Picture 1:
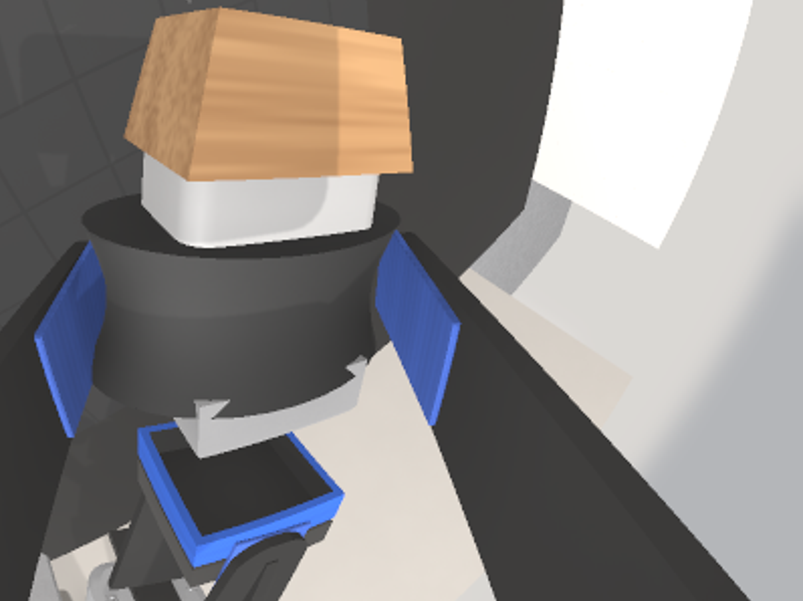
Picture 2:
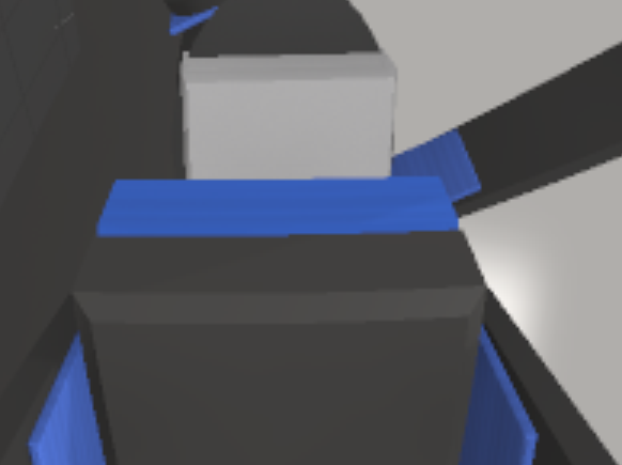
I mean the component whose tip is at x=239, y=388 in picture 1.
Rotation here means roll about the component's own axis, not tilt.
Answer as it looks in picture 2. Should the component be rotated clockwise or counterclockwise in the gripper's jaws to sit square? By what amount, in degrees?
Counterclockwise, 27°
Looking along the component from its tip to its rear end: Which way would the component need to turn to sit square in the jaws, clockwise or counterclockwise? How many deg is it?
Counterclockwise, 27°
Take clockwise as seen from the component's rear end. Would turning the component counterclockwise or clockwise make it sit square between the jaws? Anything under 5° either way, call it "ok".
Clockwise
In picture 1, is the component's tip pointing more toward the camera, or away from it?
Away
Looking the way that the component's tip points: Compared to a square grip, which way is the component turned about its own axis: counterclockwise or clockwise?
Counterclockwise
